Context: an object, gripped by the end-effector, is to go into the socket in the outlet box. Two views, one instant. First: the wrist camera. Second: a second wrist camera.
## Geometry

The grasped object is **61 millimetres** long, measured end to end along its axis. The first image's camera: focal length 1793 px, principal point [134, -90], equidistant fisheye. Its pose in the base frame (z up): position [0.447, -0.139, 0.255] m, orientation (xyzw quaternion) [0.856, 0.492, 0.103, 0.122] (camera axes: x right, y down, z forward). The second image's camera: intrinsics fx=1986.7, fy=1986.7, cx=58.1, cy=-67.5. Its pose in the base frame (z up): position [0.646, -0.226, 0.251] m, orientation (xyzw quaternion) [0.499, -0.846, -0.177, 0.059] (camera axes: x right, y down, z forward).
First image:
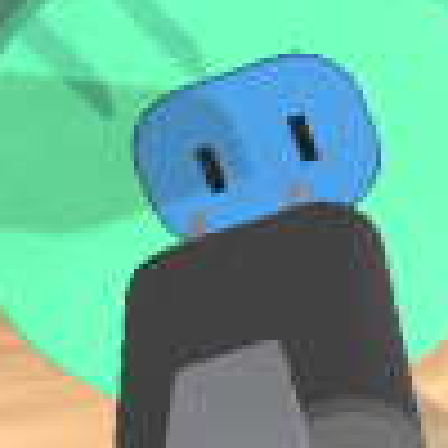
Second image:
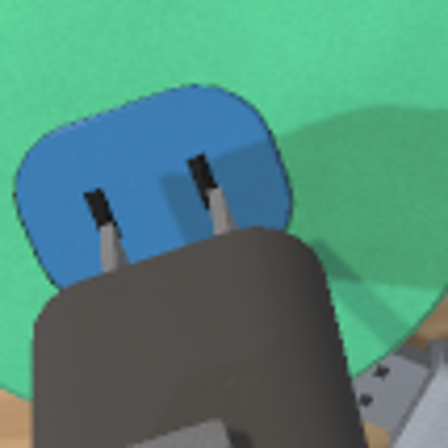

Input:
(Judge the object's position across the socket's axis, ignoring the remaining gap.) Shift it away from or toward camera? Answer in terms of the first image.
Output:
Toward

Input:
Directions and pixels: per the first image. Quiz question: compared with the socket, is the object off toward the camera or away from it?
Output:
Away from it

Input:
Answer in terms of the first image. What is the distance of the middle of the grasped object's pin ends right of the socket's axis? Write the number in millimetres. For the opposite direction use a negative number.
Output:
-2

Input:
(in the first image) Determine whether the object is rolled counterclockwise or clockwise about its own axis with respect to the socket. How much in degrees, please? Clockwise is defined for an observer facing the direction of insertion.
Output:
0.0°

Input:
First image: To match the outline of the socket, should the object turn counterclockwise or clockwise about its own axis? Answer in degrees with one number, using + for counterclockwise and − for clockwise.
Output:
0.0

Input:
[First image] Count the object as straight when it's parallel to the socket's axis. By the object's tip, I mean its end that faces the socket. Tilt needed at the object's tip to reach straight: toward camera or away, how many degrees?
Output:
Toward, 3.3°
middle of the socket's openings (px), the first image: [256, 154]
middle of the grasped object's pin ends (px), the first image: [251, 216]
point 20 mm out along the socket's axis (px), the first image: [265, 230]
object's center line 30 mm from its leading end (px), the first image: [258, 335]
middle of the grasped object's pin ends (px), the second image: [169, 228]
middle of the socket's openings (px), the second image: [153, 199]
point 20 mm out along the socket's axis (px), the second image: [160, 285]
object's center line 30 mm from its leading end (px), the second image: [188, 390]
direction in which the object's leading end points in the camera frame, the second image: [-0.01, -0.39, 0.92]
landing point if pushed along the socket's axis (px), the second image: [165, 179]
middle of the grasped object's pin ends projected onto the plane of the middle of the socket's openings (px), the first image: [246, 171]
